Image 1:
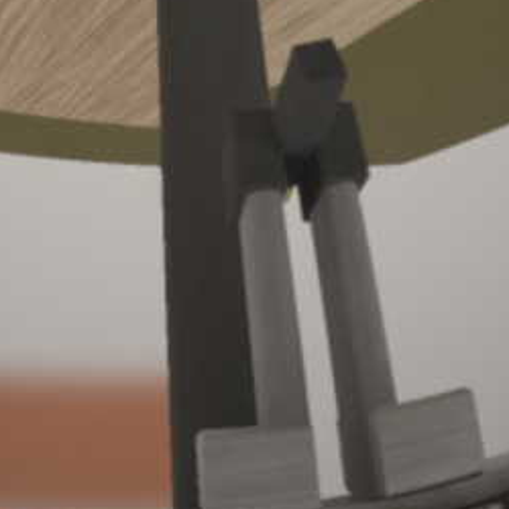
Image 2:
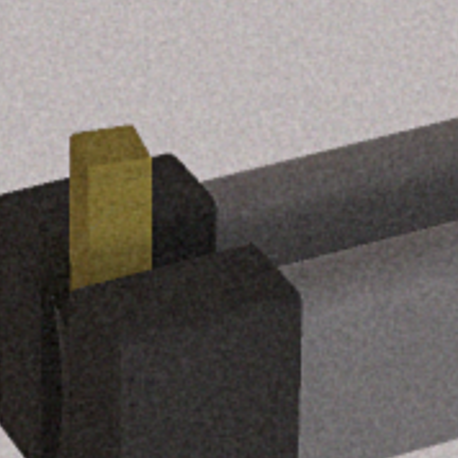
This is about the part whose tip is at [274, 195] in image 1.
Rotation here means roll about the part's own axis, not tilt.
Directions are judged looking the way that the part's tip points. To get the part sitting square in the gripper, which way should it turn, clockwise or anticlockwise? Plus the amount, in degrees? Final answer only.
Clockwise, 9°

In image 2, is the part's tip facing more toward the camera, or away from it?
Toward

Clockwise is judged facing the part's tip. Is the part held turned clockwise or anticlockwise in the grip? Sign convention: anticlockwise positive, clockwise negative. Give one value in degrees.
-9

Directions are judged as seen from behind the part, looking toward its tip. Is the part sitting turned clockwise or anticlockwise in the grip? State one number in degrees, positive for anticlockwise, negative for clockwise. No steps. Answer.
+9

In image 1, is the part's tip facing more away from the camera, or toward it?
Away
